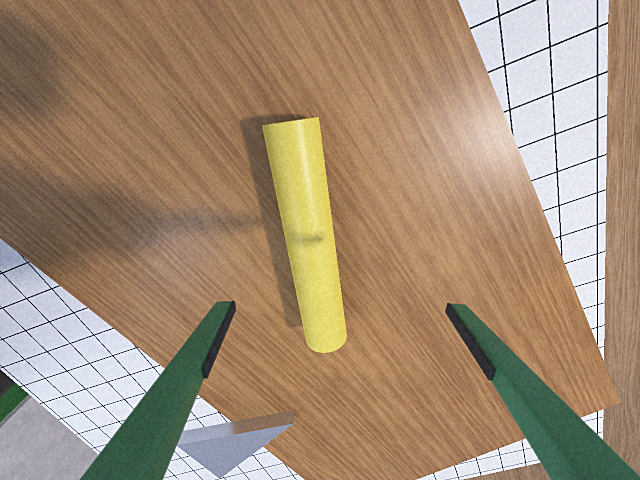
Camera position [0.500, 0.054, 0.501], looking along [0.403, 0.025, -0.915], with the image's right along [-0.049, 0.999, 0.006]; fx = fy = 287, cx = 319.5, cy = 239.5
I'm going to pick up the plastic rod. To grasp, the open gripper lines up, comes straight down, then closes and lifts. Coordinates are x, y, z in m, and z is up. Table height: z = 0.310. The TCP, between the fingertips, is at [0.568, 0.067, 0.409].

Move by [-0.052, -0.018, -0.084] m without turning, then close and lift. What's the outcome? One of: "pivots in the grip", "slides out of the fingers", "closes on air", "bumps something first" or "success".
success
